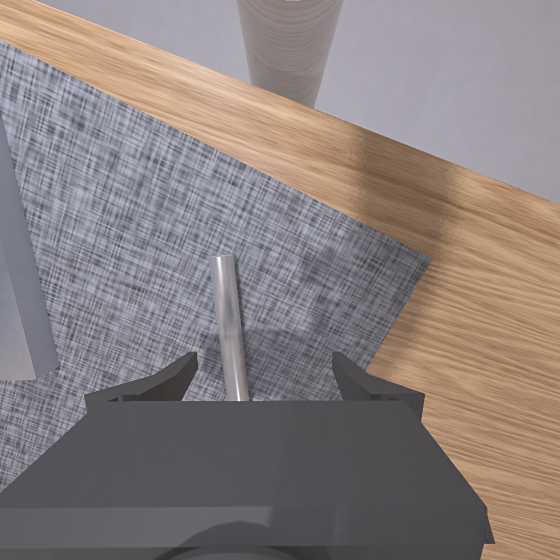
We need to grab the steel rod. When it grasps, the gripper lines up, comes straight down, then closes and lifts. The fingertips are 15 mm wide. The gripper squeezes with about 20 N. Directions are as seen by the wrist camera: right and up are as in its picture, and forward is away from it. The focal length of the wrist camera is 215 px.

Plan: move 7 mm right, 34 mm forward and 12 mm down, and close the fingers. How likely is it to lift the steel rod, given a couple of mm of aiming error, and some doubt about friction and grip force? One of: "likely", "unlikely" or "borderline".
likely

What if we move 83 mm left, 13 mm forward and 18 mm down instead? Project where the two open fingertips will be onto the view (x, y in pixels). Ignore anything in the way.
(104, 376) and (229, 375)
